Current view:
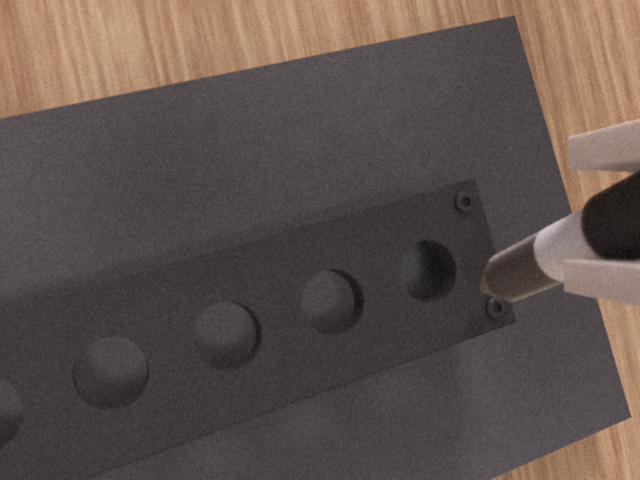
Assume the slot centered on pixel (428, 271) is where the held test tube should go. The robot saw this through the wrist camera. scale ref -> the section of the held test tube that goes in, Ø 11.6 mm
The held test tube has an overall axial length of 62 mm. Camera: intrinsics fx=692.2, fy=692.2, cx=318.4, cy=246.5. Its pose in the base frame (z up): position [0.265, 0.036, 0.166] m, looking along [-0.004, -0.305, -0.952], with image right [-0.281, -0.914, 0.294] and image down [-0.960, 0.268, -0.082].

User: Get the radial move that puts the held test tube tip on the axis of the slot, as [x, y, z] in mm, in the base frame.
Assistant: [7.5, 10.4, 0.0]

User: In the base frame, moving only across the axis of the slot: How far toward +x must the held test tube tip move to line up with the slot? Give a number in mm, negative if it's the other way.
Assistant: +8

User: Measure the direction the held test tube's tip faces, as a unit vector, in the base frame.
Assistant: [-0.20, 0.05, -0.98]

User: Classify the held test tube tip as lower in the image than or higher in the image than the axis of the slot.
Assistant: lower

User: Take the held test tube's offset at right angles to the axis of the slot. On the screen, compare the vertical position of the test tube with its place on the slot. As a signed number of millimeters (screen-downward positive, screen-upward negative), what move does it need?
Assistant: -5 mm

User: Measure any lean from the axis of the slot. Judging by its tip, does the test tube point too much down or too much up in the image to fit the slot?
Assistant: down

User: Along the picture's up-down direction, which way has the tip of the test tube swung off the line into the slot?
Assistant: Downward

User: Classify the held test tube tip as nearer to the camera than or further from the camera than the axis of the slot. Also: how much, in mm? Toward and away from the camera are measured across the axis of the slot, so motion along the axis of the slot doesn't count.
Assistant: 12 mm further

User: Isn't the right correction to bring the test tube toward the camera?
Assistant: Yes
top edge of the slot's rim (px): [425, 240]
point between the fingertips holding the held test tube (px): [606, 215]
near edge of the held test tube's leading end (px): [479, 288]
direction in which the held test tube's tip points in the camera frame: [-0.28, 0.28, 0.92]
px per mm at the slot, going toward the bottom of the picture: 4.0
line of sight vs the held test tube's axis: 33°
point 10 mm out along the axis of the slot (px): [447, 269]
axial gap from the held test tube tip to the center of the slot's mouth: 6 mm
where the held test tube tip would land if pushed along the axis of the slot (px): [472, 288]
